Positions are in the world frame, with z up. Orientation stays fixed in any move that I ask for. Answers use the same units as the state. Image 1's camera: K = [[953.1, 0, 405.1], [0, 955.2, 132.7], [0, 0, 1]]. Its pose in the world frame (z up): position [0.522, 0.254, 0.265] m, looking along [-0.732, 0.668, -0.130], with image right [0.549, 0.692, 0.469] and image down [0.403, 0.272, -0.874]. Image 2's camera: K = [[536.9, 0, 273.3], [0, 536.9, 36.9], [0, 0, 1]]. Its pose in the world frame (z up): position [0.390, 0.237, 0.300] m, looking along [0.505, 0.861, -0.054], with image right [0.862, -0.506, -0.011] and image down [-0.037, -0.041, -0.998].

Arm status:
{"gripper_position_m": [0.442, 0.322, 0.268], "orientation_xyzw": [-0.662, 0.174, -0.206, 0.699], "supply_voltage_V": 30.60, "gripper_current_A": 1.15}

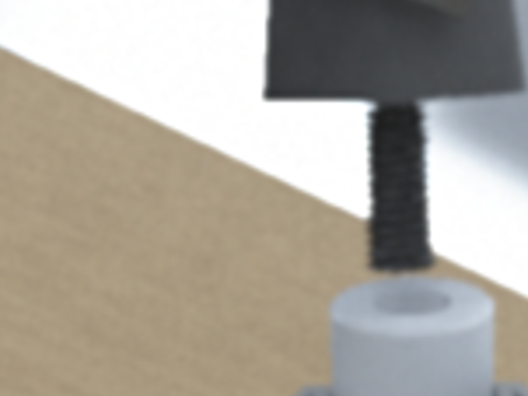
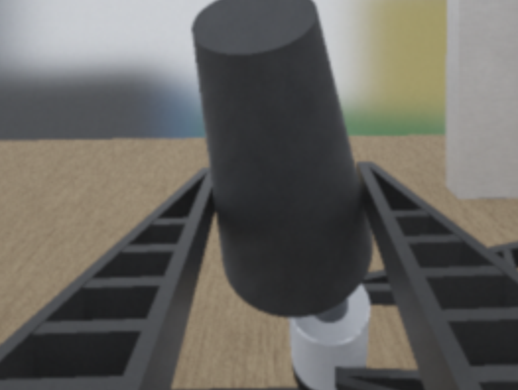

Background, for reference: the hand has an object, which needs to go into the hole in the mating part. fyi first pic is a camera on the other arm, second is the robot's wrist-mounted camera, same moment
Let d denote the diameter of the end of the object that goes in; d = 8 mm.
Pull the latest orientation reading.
[-0.662, 0.174, -0.206, 0.699]
